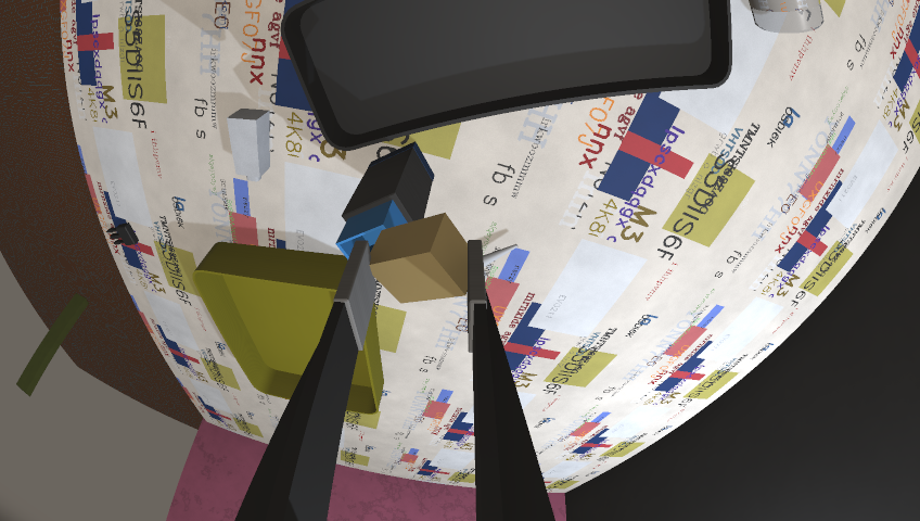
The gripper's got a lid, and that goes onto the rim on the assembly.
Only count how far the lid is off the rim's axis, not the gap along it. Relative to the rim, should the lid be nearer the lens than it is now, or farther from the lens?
Farther

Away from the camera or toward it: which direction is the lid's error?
Toward the camera.

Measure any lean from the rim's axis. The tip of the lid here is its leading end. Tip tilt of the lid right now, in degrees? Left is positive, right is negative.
-7°

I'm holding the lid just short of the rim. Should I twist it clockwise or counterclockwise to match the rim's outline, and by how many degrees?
Clockwise, 4 degrees.

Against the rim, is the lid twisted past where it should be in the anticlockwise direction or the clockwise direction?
anticlockwise

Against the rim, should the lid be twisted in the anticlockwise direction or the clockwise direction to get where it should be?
clockwise

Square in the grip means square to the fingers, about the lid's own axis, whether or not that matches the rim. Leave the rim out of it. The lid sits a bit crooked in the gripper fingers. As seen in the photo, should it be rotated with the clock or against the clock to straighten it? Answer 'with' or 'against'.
with

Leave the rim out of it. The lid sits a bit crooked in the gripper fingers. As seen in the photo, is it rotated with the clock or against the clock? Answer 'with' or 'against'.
against

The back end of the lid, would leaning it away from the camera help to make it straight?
No

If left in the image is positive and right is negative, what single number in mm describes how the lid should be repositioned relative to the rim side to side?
+25 mm

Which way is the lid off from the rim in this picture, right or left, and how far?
Right, 25 mm
